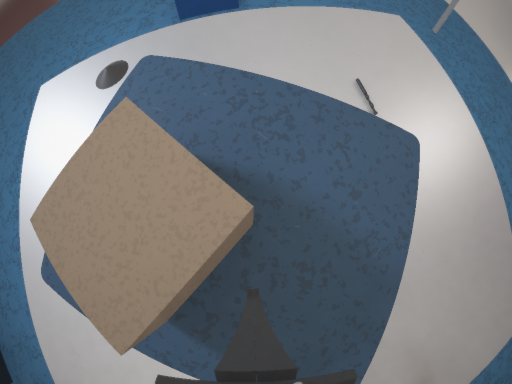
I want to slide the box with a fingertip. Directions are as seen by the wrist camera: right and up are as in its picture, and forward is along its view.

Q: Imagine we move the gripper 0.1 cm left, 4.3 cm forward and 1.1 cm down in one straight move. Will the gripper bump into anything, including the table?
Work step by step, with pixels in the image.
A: Path of the gripper's tip: (253, 291) to (253, 283)
Height above the table: 6.7 cm to 2.3 cm
Nothing is in the way.
Answer: No.
